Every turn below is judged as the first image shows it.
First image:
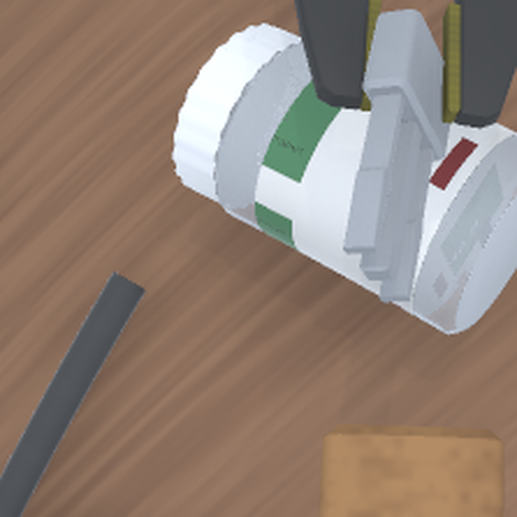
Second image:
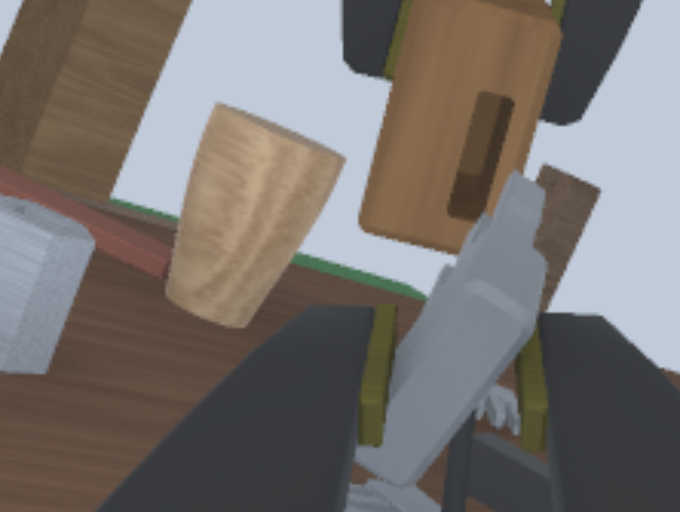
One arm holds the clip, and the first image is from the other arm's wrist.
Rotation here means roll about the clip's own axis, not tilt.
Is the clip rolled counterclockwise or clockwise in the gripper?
Counterclockwise
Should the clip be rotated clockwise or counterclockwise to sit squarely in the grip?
Clockwise
